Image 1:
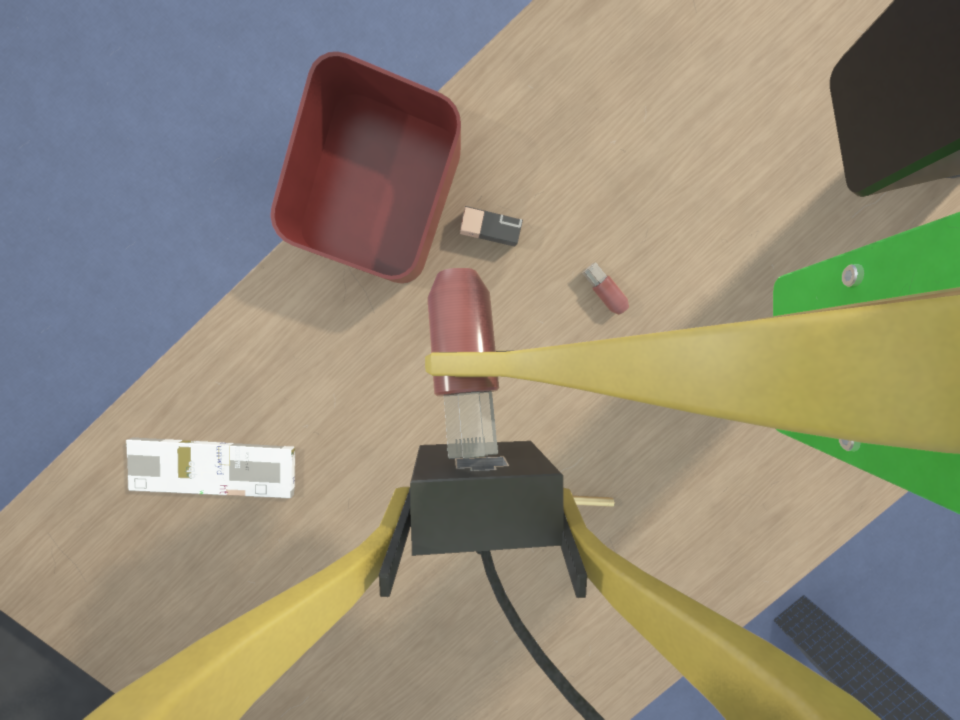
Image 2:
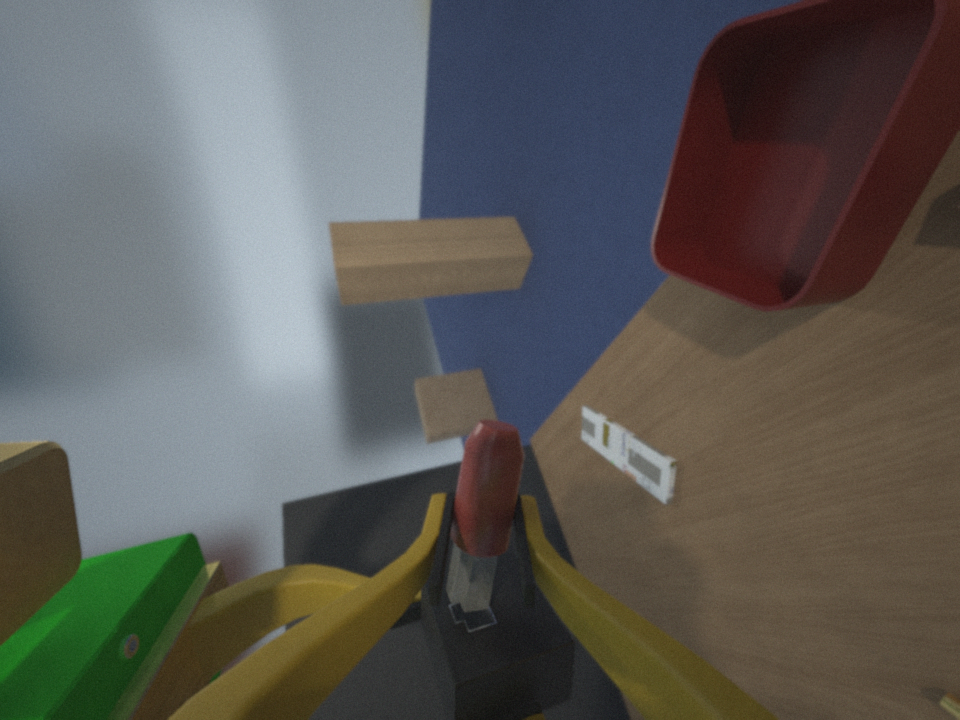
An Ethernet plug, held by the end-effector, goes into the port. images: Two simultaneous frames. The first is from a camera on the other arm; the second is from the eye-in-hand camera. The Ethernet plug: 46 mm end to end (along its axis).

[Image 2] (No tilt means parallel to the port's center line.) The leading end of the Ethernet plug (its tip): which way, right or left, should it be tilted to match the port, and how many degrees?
Right, 9°

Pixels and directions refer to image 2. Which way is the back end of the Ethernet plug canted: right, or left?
It's canted right.

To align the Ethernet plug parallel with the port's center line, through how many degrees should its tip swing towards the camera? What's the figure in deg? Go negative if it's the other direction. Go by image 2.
-7

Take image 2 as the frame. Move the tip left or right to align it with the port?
right

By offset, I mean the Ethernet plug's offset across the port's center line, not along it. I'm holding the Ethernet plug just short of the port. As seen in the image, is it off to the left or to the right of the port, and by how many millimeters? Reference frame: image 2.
To the left, 1.6 mm

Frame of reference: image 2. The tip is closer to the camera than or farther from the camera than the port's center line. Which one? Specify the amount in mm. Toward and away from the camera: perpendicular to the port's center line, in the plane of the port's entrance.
farther, 1.8 mm

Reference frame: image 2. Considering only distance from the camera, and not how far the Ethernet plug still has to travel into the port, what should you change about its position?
Move it closer to the camera

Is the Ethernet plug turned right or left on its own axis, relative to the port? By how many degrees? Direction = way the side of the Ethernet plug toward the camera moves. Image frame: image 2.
right, 1 degree
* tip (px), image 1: (472, 455)
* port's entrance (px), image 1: (481, 462)
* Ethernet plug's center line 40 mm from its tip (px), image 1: (458, 296)
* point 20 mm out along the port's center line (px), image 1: (480, 380)
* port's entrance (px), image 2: (474, 607)
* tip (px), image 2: (468, 595)
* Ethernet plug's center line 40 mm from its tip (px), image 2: (494, 446)
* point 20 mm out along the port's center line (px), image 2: (475, 537)
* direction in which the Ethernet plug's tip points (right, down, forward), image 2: [-0.17, 0.98, 0.04]
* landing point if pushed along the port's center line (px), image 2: (468, 602)
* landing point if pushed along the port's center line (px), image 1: (472, 463)

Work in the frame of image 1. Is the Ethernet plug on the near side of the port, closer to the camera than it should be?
Yes

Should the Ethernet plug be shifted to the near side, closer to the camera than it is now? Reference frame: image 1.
No

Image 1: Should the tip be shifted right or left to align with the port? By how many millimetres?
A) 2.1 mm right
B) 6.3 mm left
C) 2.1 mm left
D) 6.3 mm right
A

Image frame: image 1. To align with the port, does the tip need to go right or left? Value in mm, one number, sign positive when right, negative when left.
+2.1

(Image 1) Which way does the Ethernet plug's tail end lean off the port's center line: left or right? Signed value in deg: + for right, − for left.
-4
